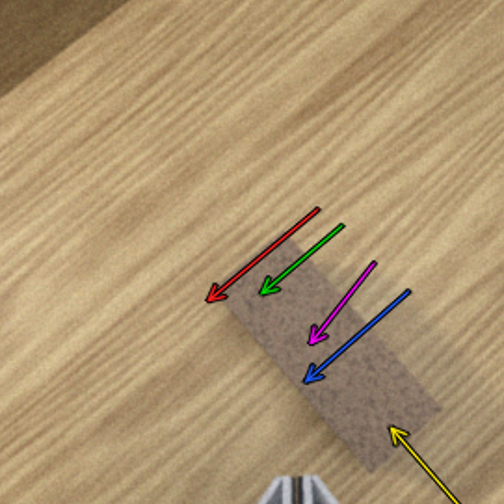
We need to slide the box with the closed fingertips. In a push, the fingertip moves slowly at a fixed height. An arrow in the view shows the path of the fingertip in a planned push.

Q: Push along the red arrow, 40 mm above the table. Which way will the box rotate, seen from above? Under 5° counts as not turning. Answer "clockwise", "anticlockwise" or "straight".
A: anticlockwise
